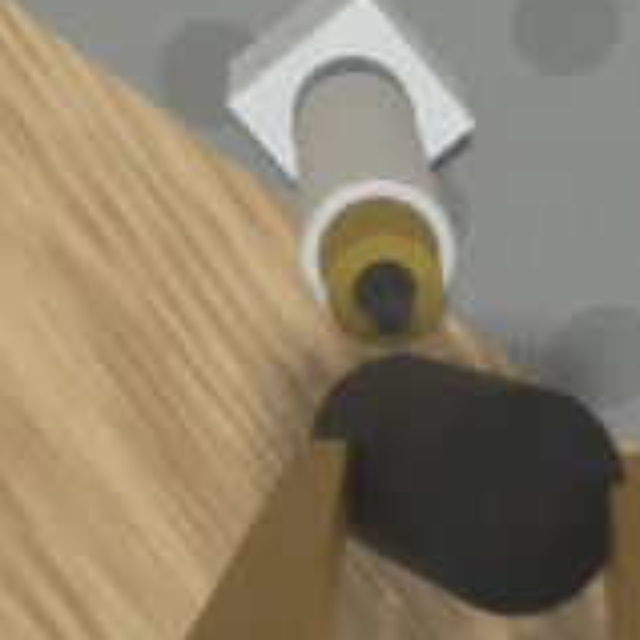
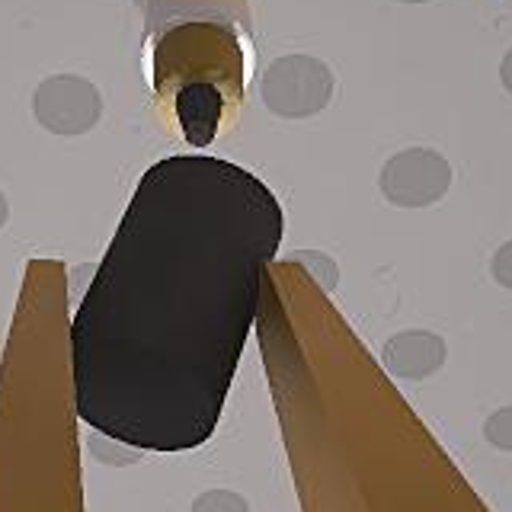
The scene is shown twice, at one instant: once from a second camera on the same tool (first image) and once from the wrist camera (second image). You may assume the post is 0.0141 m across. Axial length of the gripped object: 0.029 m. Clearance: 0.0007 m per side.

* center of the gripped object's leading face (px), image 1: (399, 451)
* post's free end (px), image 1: (390, 317)
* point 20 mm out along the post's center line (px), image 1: (402, 383)
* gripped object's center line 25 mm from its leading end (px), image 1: (506, 493)
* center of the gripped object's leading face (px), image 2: (209, 210)
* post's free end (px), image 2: (199, 133)
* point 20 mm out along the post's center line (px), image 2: (201, 211)
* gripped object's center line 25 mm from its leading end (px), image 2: (143, 369)
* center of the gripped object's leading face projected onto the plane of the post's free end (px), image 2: (206, 107)
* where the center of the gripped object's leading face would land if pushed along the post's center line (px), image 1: (383, 356)

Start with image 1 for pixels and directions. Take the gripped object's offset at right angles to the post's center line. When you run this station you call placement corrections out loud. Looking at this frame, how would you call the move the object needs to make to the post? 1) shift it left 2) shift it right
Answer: 2

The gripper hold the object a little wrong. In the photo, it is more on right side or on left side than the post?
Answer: Left side

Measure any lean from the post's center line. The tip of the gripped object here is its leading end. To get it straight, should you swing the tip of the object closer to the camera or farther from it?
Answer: closer

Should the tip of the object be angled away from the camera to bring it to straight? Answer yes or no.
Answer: no

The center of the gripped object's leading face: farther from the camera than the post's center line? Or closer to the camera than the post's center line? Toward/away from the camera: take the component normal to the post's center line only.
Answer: farther

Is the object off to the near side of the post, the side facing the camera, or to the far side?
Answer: far

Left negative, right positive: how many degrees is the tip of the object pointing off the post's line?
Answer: -18°

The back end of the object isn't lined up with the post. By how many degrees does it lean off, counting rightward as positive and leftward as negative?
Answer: +18°
